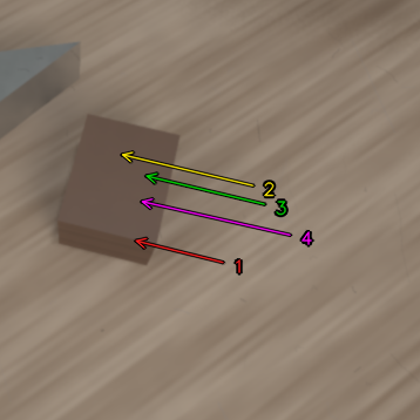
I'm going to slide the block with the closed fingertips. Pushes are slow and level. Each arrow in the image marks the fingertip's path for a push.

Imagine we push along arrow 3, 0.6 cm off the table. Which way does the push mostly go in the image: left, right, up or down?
left

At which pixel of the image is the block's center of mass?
[117, 190]

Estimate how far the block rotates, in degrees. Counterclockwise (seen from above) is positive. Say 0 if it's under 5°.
25
